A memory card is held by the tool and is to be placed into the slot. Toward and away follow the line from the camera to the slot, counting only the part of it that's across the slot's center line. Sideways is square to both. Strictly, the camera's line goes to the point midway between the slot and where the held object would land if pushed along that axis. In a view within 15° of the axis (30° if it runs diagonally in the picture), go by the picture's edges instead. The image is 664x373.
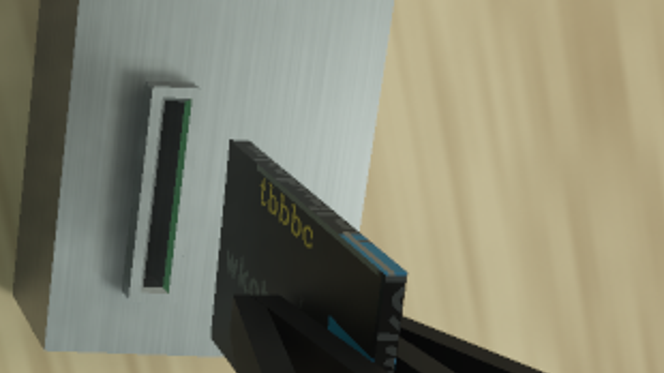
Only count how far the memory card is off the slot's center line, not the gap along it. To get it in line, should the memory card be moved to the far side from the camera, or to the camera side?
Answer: To the camera side, 1.7 mm.

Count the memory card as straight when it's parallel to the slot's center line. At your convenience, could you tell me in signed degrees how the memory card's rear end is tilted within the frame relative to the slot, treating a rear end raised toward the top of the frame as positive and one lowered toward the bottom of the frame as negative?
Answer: -3°

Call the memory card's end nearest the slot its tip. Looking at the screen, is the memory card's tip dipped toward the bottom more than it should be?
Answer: No

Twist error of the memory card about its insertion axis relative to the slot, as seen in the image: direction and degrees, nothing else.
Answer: counterclockwise 2°

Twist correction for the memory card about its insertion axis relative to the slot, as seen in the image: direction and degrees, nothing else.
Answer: clockwise 2°

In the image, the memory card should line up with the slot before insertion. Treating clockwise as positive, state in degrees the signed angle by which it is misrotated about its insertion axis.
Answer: -2°
